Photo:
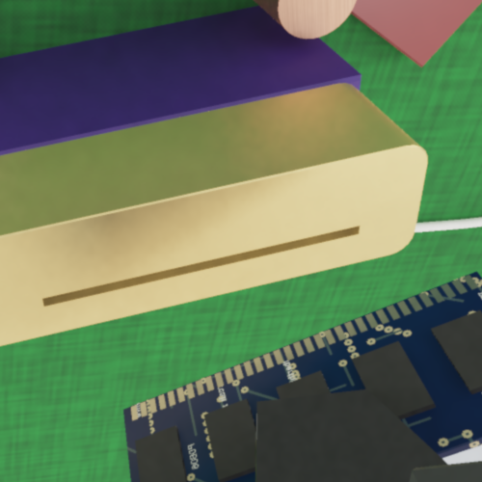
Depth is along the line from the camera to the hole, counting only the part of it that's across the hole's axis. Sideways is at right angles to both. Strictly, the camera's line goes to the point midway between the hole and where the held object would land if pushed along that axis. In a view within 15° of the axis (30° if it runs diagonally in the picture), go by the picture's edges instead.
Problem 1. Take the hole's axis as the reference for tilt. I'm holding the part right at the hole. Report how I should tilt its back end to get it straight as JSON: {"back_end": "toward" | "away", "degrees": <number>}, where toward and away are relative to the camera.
{"back_end": "away", "degrees": 9}

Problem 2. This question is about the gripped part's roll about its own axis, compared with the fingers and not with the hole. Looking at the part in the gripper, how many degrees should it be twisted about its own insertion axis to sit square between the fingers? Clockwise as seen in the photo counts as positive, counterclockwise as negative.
21°

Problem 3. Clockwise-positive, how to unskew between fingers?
+21°

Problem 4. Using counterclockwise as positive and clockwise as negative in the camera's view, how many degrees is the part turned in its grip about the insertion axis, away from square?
+21°

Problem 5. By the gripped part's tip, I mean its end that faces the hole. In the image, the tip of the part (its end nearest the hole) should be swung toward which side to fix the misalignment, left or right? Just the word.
left

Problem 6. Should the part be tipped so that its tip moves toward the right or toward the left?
Its tip should move toward the left.

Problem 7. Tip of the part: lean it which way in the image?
Left

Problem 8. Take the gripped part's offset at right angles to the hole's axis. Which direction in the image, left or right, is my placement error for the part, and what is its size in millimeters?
Right, 7.2 mm

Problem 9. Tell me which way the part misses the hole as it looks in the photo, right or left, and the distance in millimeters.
Right, 7.2 millimeters

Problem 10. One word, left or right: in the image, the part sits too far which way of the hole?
right

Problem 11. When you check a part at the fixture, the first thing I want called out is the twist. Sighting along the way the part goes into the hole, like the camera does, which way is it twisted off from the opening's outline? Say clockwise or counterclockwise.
counterclockwise
